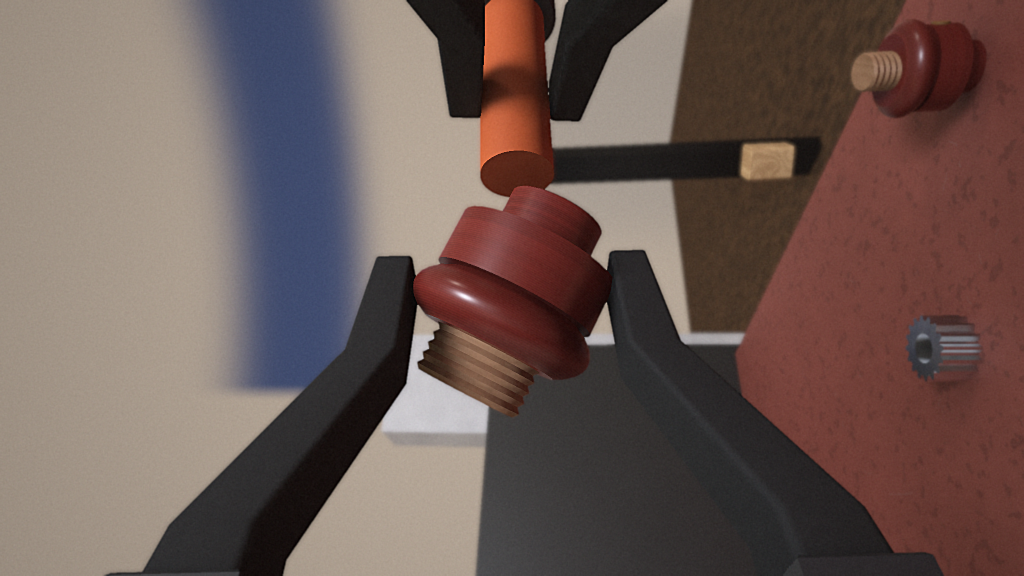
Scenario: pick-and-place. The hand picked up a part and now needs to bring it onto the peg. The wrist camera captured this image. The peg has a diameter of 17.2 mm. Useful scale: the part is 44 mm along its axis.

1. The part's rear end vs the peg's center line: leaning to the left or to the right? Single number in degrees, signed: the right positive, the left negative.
-29
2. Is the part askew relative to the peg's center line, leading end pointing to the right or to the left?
Right
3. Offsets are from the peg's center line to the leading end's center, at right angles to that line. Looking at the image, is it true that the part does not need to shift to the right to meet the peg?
Yes
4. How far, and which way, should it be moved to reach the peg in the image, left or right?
8.7 mm left
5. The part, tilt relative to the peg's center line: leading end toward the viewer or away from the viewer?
Toward
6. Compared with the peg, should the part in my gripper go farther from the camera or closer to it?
It should go farther from the camera.
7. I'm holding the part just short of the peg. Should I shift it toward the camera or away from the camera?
I should shift it away from the camera.
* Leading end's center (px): (557, 212)
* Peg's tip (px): (517, 175)
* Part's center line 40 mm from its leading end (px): (473, 376)
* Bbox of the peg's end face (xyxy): [479, 150, 554, 197]
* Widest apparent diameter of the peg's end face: 74 px
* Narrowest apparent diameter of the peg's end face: 47 px
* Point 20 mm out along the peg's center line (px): (519, 249)
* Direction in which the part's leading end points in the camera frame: [0.45, -0.88, 0.16]
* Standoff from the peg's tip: 11.6 mm
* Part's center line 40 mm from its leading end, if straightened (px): (570, 388)
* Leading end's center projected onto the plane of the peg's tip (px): (554, 170)
